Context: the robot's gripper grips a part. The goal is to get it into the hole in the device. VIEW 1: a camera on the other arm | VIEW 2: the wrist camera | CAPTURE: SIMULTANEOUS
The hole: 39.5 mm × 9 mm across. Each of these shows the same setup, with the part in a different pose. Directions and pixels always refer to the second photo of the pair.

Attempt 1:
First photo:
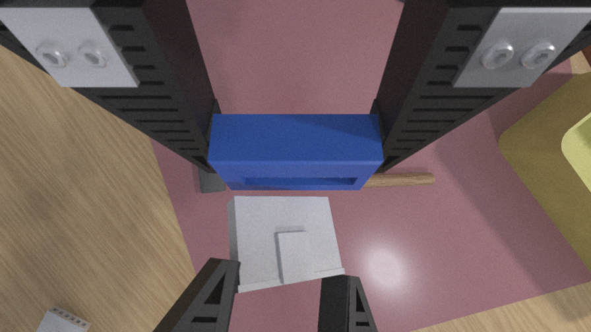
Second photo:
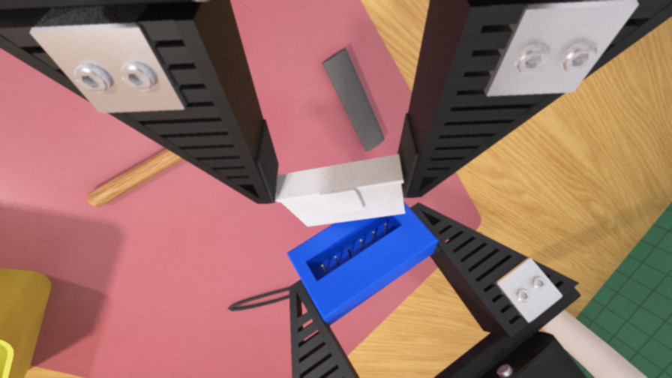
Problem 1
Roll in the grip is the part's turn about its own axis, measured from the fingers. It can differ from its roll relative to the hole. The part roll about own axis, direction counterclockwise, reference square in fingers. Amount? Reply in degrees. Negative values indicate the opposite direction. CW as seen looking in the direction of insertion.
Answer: 1.0
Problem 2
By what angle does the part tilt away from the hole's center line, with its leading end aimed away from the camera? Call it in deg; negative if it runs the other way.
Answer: 4.1
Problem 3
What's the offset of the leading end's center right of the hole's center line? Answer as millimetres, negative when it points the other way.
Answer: 2.4
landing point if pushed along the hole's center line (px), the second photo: (354, 214)
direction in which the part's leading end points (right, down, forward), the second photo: [0.25, 0.41, 0.88]

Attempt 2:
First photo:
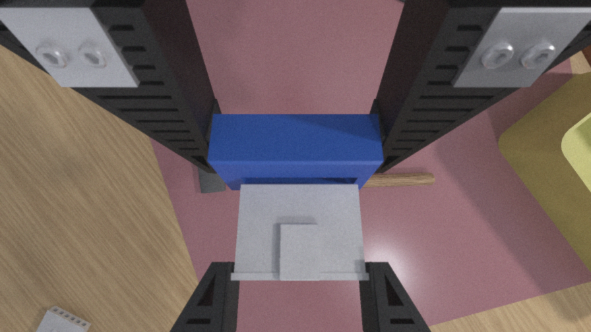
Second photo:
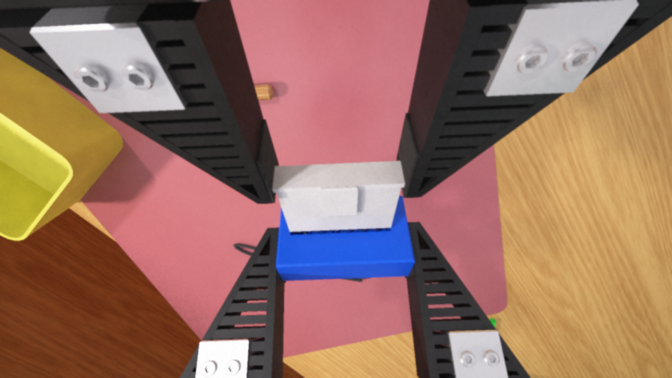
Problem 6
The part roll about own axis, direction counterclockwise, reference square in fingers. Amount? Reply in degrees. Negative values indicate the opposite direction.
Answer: 0.0
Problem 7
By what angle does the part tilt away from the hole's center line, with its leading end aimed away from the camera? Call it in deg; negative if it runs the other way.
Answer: 0.0
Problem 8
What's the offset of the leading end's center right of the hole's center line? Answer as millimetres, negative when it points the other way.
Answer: 0.0
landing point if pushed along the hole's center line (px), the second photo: (340, 222)
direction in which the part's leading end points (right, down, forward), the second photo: [0.03, 0.57, 0.82]
